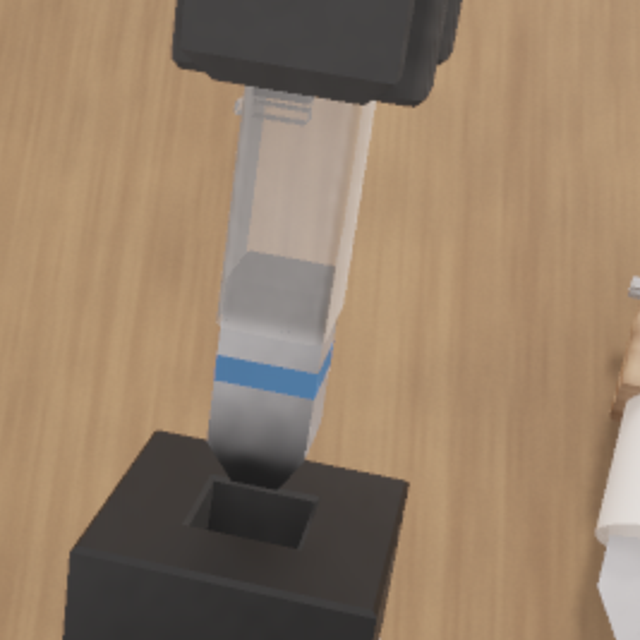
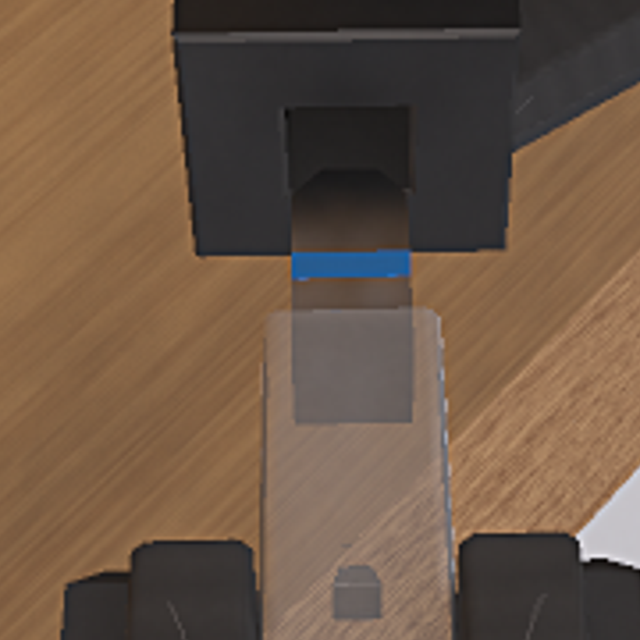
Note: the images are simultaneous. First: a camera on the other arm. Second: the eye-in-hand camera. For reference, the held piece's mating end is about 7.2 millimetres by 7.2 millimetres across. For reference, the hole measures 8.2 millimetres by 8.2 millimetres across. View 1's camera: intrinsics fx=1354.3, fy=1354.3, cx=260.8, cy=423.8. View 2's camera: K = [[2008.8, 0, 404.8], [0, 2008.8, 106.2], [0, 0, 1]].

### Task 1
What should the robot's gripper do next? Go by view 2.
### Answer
It's lined up and straight, so slide it straight in.
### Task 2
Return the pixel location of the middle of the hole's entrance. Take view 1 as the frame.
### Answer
(254, 510)
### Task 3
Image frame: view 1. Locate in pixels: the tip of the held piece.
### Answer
(259, 475)
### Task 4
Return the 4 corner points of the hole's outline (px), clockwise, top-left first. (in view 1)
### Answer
(214, 476), (315, 498), (297, 546), (188, 523)
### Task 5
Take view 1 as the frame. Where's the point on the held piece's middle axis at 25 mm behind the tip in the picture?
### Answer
(305, 144)
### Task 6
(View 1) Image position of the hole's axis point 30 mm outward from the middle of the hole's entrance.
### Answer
(310, 113)
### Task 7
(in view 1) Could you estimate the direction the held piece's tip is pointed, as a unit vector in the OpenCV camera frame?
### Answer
[-0.13, 0.90, 0.41]
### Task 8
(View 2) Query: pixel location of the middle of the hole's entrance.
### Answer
(349, 153)
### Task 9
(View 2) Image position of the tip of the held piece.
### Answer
(349, 186)
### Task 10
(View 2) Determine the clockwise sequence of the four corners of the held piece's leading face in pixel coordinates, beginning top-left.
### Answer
(322, 169), (376, 168), (376, 203), (323, 204)
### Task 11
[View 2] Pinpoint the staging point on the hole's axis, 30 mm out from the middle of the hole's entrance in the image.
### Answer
(356, 554)
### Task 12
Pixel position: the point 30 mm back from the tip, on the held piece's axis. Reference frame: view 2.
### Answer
(356, 601)
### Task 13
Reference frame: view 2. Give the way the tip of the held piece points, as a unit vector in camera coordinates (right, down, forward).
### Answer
[-0.03, -0.73, 0.69]
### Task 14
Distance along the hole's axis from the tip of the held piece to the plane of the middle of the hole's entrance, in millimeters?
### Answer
2.9 mm
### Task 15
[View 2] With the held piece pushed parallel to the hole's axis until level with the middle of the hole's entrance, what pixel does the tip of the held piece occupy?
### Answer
(349, 153)
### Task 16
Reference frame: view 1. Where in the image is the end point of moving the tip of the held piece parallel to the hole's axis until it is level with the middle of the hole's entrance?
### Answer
(254, 510)
